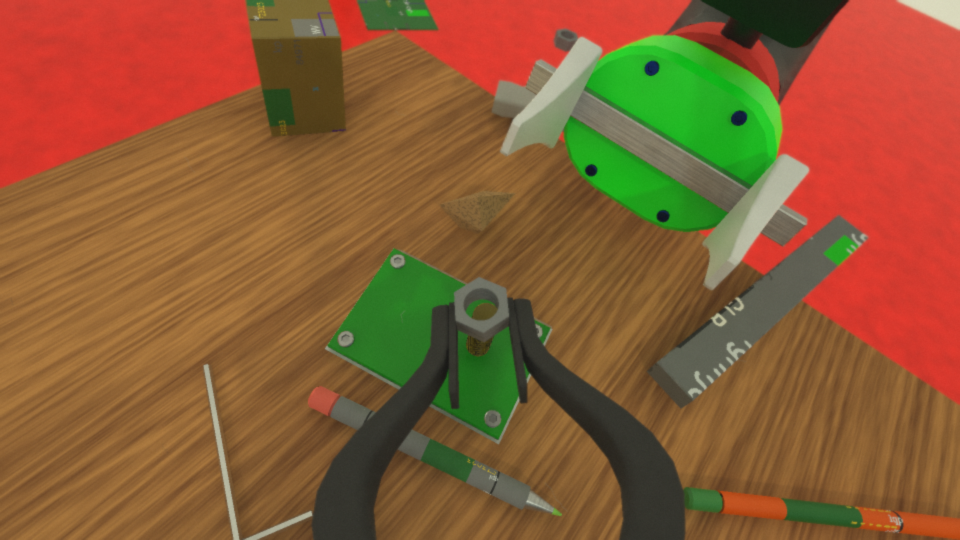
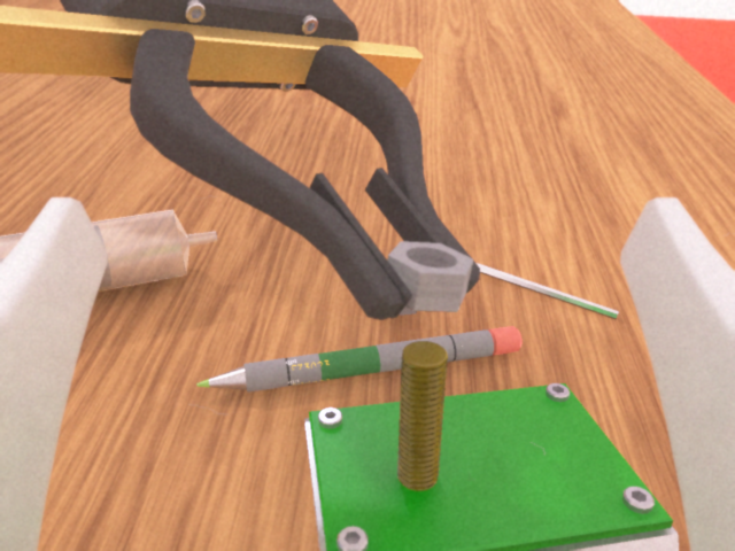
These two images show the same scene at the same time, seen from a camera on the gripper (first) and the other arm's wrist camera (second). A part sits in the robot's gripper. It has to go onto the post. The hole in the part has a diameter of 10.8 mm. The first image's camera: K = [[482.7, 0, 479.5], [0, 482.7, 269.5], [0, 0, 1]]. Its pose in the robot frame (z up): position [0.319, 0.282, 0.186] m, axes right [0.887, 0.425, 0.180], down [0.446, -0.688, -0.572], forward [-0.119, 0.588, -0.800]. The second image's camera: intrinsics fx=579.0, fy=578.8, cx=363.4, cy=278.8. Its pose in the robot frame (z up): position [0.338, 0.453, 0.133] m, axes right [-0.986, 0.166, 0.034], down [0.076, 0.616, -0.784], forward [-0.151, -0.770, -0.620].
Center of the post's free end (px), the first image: (486, 315)
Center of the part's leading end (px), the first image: (482, 314)
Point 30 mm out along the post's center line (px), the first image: (497, 280)
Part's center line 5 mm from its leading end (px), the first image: (481, 308)
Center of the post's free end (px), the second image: (424, 352)
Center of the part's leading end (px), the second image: (424, 294)
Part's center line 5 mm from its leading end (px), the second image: (428, 272)
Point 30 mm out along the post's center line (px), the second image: (432, 220)
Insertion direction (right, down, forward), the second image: [0.00, 0.89, 0.45]
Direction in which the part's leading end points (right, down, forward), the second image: [-0.13, 0.90, 0.42]
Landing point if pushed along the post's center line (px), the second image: (422, 340)
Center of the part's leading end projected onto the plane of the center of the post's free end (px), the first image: (478, 326)
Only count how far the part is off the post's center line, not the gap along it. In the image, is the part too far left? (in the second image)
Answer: Yes
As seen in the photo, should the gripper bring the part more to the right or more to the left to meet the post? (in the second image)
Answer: It should bring it more to the right.
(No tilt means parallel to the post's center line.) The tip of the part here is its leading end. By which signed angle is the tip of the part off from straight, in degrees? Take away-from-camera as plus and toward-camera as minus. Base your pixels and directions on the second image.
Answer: -3°
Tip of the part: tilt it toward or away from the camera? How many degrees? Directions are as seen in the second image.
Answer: Away, 3°
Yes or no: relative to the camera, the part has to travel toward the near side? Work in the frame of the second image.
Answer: Yes
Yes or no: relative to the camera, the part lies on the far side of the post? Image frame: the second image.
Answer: Yes
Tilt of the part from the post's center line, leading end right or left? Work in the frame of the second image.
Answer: Left
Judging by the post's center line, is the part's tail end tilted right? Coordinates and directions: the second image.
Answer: Yes
